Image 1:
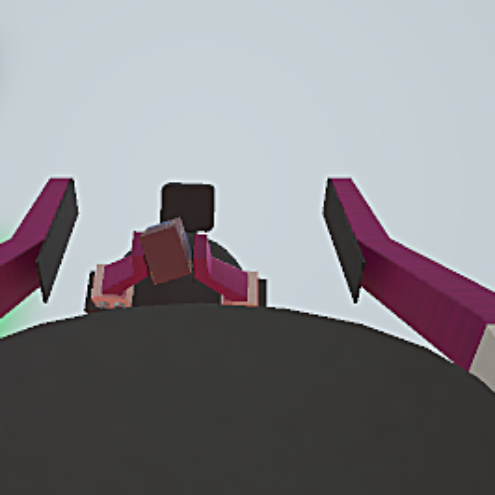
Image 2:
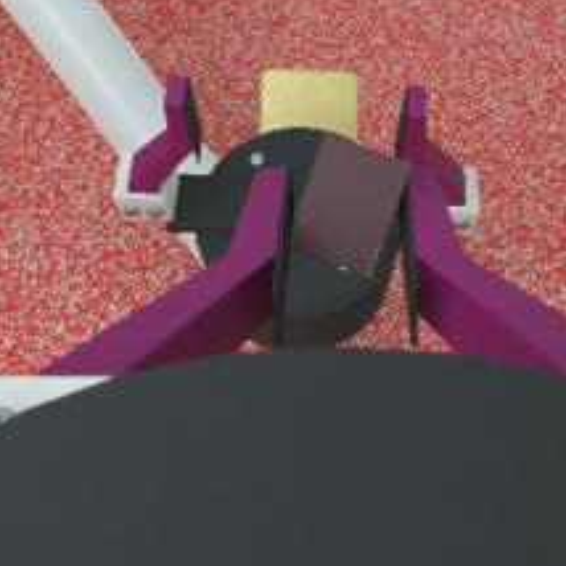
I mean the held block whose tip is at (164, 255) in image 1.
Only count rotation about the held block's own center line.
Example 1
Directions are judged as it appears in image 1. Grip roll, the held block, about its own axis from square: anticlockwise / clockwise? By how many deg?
20 degrees anticlockwise
